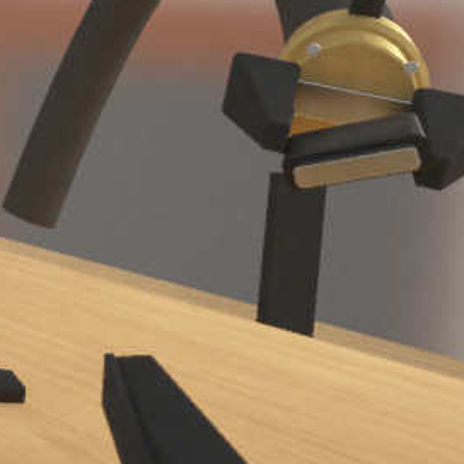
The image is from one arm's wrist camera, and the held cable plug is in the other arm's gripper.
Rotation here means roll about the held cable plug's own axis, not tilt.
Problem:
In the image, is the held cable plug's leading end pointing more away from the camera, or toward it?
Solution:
Toward

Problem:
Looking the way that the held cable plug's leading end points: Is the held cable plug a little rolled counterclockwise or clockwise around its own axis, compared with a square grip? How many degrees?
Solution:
26.7° clockwise

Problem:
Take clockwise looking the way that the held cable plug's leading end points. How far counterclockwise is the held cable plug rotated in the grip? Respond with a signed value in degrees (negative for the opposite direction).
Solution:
-26.7
